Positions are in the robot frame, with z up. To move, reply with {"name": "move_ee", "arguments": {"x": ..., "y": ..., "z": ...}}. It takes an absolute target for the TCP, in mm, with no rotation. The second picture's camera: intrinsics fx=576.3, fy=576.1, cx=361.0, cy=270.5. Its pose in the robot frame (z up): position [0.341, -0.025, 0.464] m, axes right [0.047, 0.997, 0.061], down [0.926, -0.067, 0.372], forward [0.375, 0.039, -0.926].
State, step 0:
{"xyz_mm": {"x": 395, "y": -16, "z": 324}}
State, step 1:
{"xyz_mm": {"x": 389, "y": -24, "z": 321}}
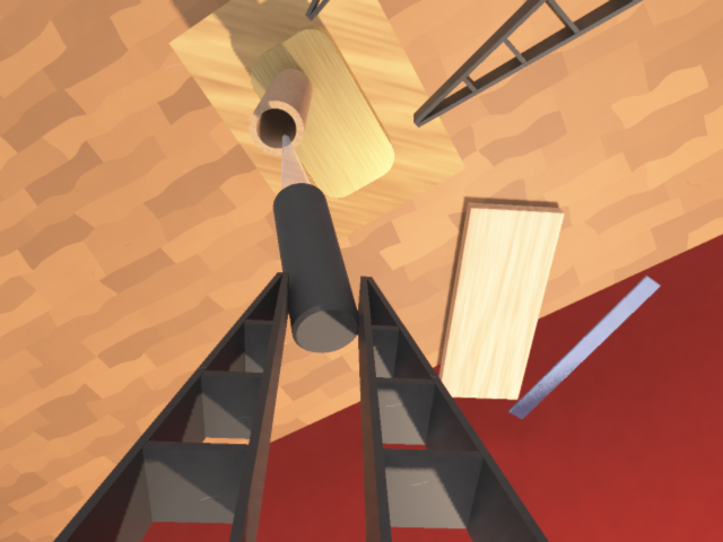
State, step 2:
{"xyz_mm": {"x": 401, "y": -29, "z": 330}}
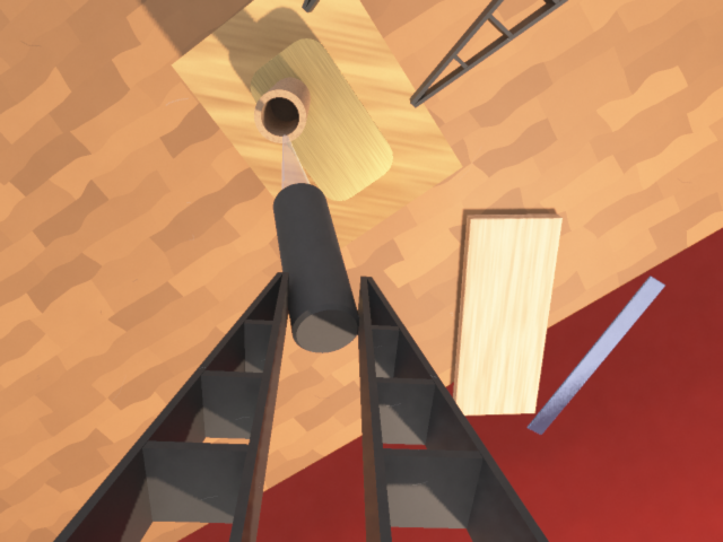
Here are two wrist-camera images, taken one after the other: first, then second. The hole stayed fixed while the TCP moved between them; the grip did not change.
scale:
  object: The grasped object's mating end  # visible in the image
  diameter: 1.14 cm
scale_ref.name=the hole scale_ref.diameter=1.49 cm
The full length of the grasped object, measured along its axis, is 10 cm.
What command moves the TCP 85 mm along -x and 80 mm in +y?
{"name": "move_ee", "arguments": {"x": 316, "y": 51, "z": 330}}
